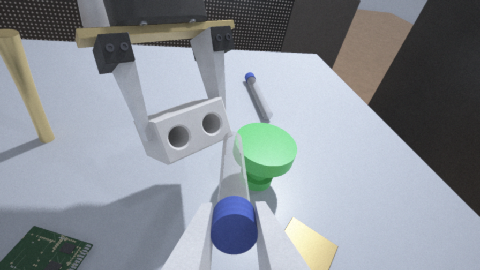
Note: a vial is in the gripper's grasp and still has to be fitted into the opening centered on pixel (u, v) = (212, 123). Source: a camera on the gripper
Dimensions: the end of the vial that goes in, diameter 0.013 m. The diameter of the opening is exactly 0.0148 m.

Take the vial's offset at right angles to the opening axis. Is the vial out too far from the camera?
Yes

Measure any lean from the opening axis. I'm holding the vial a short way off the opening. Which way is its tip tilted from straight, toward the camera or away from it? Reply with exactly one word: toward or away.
away

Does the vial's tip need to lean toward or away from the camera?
It needs to lean toward the camera.

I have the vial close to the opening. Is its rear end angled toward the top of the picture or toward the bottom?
Bottom

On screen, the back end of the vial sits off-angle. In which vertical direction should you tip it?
Up

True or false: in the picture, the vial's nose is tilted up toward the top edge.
True

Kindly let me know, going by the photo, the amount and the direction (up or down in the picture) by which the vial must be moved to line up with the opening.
Up, 10.2 mm

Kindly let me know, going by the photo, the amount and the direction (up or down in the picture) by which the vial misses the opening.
Down, 10.2 mm

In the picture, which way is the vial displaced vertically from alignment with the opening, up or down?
Down
